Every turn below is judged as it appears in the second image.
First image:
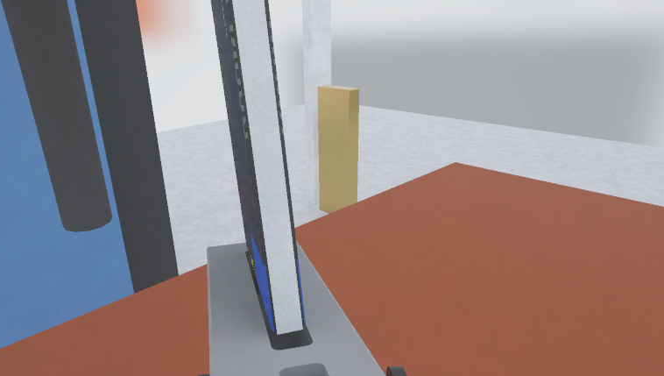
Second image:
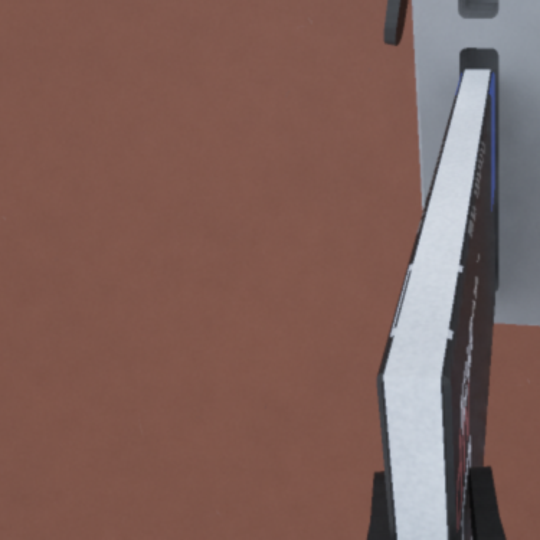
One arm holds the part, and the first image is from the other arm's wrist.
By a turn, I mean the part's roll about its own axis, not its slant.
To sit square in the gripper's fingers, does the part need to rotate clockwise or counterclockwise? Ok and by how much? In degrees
0°
